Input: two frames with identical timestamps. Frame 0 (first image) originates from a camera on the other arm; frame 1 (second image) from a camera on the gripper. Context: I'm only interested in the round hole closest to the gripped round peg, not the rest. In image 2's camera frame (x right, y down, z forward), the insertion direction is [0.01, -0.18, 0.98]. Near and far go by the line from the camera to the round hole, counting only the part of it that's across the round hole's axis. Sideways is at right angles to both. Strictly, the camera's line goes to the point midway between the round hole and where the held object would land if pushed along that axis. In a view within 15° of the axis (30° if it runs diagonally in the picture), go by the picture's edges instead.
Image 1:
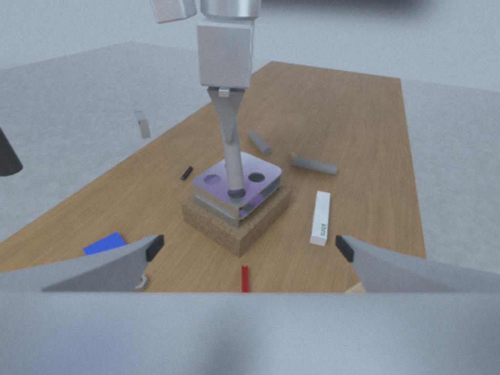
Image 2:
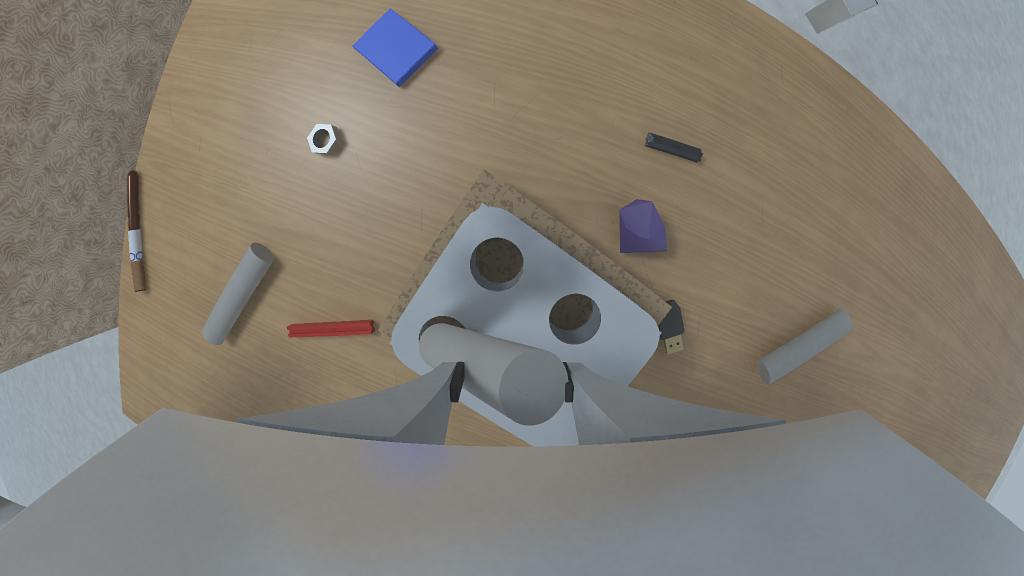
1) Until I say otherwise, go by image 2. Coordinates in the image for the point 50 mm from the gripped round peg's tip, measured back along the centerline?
(482, 364)
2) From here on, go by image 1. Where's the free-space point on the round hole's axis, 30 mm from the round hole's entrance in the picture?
(236, 173)
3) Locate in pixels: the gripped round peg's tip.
(236, 188)
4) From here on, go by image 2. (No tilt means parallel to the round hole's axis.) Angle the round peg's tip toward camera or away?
toward
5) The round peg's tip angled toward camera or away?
away
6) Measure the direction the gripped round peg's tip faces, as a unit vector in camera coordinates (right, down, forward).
[-0.44, 0.00, 0.90]
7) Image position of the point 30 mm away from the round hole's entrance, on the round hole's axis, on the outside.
(431, 363)
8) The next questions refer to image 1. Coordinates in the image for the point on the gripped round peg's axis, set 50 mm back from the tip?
(231, 149)
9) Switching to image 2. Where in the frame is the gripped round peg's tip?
(441, 345)
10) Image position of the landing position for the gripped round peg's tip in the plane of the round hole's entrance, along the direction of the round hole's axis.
(443, 340)
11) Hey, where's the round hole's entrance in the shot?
(443, 340)
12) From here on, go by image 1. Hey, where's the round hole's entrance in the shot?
(236, 192)
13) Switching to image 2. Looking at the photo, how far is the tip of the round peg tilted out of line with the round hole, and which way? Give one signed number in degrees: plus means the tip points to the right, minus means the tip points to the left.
-17.8°
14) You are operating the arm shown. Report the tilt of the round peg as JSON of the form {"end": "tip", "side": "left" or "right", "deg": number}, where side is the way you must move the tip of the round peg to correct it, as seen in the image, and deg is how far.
{"end": "tip", "side": "right", "deg": 17.8}
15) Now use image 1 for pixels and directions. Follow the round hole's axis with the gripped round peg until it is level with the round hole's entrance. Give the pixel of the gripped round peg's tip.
(236, 192)
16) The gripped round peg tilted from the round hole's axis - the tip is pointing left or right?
right
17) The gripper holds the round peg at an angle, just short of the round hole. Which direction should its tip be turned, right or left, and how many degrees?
Left, 7.7 degrees
